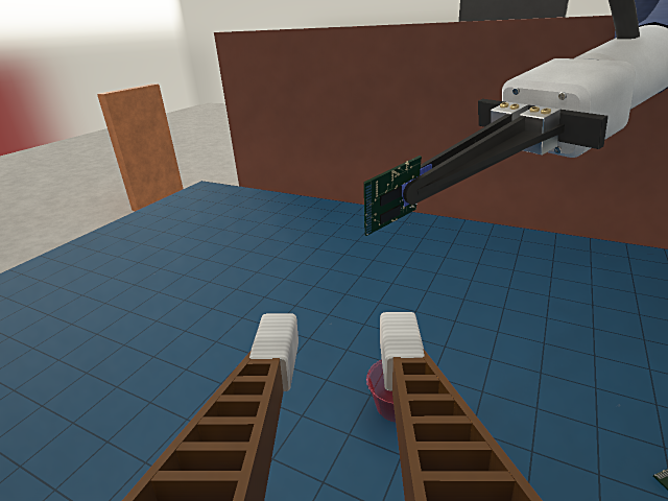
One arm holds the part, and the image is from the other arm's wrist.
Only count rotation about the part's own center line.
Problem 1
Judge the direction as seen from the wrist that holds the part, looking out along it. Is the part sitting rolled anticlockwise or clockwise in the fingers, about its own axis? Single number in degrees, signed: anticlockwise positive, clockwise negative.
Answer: 14.8
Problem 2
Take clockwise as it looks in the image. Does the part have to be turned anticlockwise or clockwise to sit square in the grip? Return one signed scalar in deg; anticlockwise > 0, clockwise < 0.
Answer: 14.8
